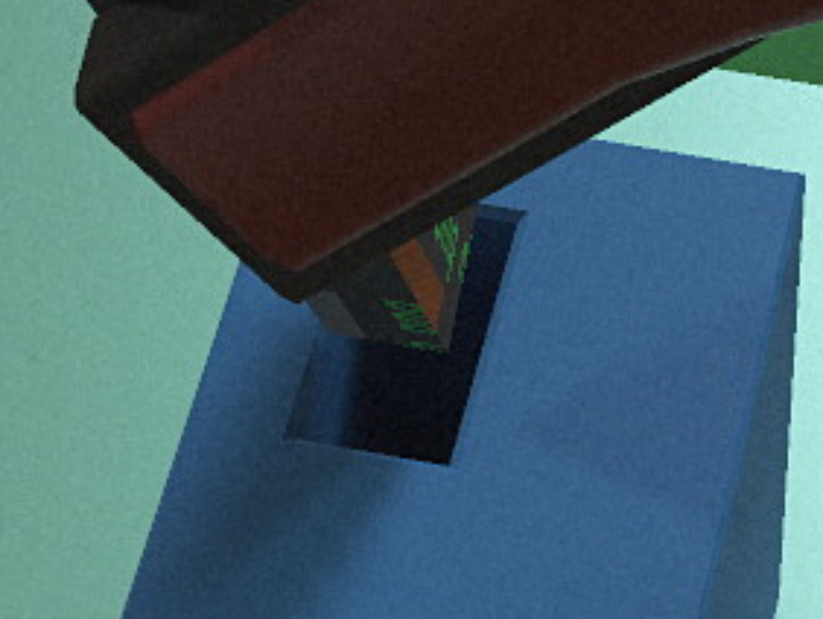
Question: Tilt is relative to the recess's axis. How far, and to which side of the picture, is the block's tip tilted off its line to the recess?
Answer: 6° to the right
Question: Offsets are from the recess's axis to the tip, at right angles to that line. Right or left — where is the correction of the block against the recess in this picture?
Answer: Left
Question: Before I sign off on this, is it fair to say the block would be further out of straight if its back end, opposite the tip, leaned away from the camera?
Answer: No
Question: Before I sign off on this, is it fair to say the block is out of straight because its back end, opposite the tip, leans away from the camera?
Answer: No
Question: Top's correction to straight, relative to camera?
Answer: 21° away from the camera.
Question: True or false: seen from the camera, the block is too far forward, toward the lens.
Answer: False
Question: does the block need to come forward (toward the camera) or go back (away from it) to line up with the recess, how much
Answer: forward, 2.4 mm
